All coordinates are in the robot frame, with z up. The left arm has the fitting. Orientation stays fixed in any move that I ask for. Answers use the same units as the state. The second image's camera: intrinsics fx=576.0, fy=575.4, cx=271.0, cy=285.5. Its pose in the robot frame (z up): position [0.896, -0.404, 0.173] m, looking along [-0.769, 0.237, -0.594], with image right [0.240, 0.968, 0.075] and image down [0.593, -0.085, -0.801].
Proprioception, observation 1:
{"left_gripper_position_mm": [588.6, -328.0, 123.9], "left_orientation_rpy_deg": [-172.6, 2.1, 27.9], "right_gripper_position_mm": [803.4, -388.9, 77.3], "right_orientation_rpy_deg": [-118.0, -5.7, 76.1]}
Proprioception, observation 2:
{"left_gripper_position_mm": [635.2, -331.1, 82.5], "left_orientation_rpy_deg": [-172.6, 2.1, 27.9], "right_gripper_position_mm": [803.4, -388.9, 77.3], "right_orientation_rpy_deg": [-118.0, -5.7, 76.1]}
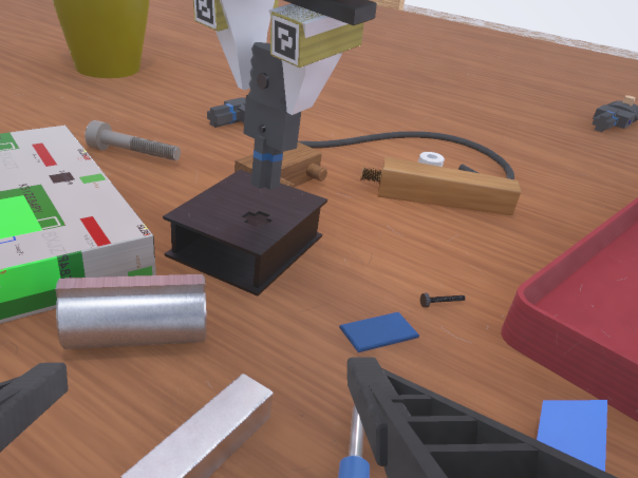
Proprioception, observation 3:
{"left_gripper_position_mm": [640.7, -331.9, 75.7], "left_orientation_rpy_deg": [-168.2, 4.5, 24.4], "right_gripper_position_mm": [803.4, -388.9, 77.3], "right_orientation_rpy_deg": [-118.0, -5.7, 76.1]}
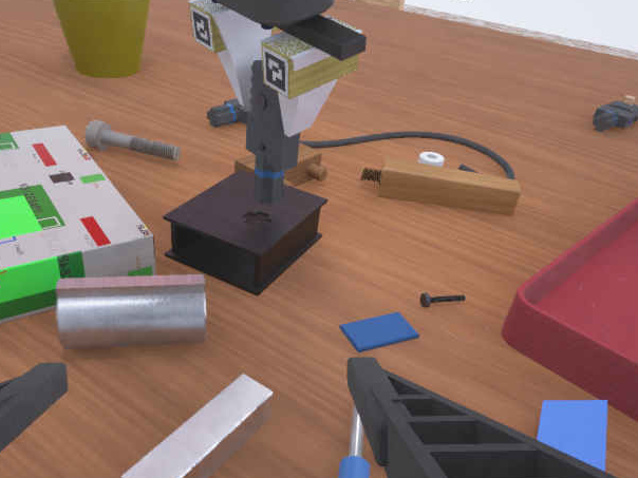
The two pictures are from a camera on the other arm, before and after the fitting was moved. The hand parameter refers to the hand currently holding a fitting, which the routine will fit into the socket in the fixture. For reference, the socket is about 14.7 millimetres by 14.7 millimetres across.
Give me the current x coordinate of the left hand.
640.7 mm

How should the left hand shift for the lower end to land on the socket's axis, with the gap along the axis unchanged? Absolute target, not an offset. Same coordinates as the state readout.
[646.3, -338.3, 75.7]

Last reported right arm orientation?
[-118.0, -5.7, 76.1]
